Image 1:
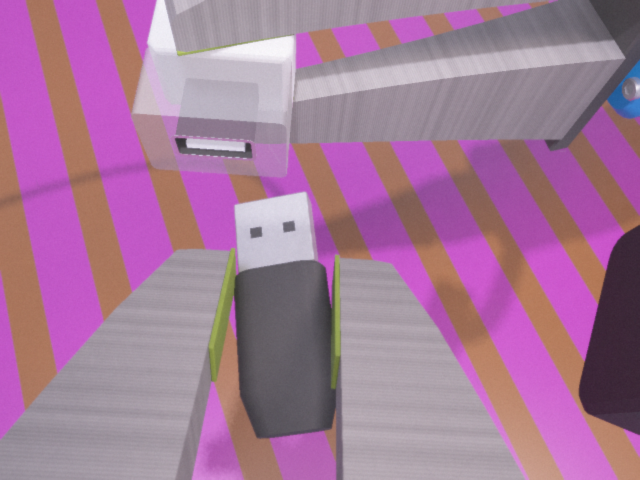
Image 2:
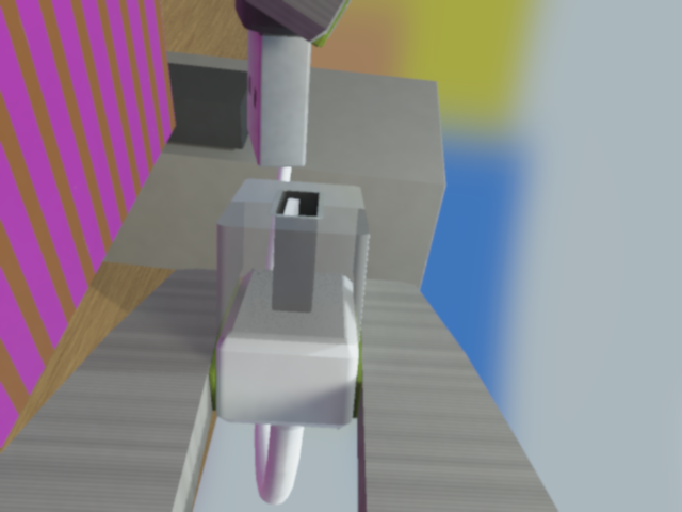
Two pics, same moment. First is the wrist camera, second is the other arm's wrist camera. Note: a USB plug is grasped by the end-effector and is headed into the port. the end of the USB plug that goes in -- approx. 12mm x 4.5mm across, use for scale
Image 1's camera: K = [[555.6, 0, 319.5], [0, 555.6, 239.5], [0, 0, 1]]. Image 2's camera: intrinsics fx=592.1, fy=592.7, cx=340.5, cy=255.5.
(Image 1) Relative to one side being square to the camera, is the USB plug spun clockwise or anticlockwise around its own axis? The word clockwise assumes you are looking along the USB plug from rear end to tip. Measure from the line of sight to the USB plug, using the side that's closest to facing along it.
anticlockwise

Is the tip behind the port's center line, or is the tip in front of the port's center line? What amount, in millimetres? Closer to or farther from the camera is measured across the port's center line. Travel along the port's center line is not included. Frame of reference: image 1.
behind, 1.0 mm

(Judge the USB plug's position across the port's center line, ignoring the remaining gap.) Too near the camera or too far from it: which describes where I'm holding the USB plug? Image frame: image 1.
Too far from it.

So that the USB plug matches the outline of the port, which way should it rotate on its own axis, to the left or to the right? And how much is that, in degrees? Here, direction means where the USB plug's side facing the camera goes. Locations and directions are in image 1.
right, 13°

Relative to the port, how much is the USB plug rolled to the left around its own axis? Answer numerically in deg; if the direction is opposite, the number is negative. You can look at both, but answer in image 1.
13

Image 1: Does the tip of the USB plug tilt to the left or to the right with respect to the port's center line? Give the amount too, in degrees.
left, 9°

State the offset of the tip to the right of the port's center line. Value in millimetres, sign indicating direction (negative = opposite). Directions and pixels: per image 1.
10.5

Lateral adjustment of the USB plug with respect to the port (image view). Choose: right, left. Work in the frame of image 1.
Left

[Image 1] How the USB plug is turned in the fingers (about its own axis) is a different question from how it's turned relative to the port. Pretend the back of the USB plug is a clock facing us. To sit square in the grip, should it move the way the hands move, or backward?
It should move the way the hands move, 13°.

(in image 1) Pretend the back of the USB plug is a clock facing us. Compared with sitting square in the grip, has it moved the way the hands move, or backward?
It has moved backward, 13°.
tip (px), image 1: [273, 203]
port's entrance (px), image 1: [214, 148]
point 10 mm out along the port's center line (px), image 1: [206, 201]
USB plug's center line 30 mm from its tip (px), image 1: [290, 390]
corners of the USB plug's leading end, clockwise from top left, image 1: [233, 204], [306, 190], [311, 203], [241, 215]
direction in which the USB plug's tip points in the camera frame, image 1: [-0.12, -0.91, 0.40]
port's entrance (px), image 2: [298, 202]
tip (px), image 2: [274, 147]
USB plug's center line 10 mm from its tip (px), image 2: [276, 45]
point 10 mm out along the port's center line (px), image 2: [303, 120]
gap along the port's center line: 8.3 mm
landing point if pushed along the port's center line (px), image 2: [271, 224]
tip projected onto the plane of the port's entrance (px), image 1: [277, 160]
